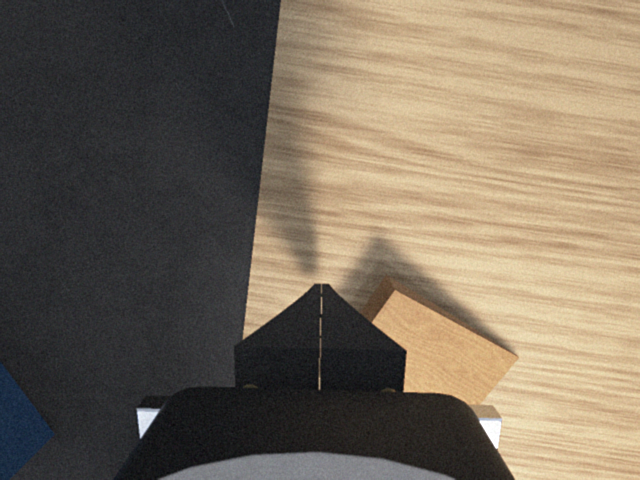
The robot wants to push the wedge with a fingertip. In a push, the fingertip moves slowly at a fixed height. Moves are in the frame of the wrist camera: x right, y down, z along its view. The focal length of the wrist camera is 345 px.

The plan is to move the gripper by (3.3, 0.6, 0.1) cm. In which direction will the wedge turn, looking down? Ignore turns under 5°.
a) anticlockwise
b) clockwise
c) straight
b

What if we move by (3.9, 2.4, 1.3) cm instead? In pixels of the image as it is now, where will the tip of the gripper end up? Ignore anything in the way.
(394, 340)

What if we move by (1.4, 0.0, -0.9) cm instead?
(351, 303)
